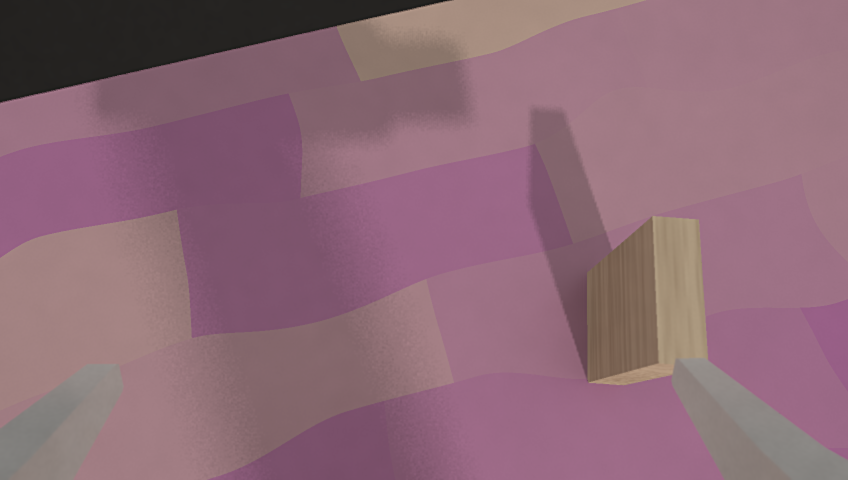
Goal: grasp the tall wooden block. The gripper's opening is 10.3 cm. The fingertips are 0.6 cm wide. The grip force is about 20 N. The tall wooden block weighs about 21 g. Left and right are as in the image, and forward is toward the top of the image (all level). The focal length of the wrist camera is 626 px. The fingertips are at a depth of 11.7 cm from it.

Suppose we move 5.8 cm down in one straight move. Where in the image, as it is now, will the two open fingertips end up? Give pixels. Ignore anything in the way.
[212, 394] and [586, 389]

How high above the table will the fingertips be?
5.1 cm

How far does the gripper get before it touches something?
All the way

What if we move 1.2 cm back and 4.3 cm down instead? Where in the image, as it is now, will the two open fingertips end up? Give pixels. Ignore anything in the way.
[189, 442] and [608, 436]
